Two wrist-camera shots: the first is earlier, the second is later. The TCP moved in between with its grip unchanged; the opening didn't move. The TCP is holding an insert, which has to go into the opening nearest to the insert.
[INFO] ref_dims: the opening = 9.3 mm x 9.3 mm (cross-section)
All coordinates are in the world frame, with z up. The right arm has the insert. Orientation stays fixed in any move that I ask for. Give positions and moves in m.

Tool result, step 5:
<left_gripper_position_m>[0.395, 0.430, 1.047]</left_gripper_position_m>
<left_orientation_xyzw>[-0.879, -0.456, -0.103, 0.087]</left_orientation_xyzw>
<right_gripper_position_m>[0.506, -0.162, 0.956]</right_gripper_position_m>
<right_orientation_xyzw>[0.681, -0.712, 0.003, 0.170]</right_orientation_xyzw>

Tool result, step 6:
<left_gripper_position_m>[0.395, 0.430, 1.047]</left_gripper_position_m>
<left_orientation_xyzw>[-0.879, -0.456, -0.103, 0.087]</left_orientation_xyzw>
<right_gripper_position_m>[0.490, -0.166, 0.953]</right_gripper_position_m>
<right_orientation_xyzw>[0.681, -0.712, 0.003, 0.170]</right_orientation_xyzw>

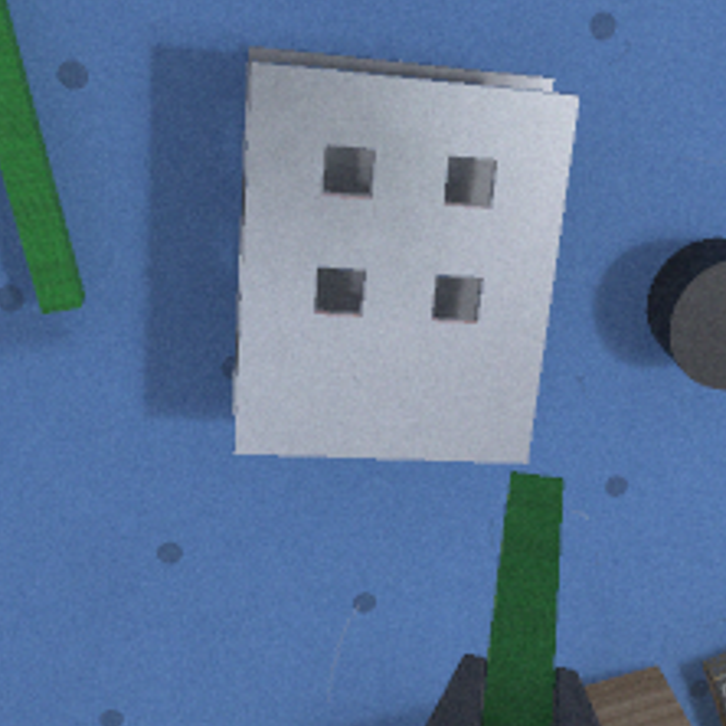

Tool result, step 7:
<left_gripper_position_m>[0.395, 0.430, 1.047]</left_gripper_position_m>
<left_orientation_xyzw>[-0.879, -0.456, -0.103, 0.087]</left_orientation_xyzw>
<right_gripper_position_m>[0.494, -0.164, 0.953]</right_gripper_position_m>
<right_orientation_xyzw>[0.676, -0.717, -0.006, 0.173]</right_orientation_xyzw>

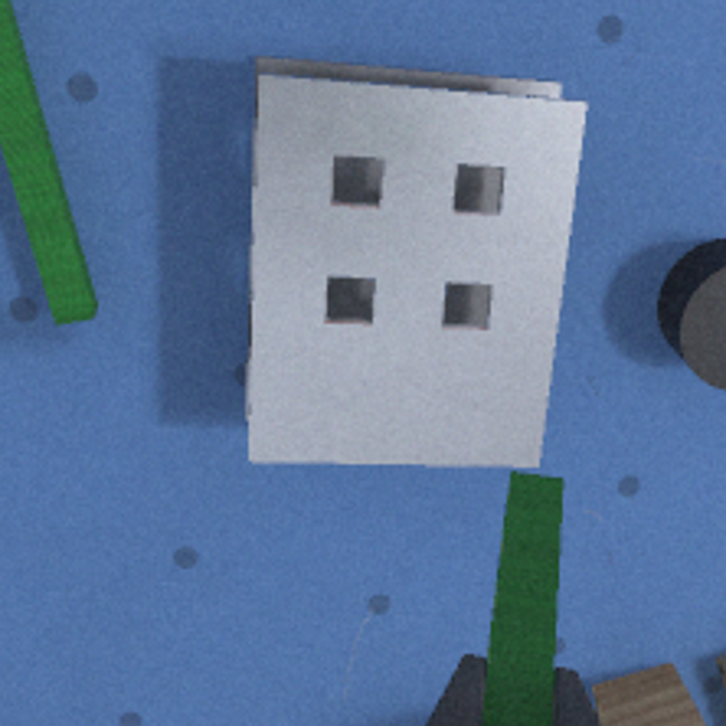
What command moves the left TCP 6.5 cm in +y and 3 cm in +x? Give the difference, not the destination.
[0.030, 0.065, 0.000]

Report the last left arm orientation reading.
[-0.879, -0.456, -0.103, 0.087]

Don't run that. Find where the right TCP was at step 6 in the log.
[0.490, -0.166, 0.953]
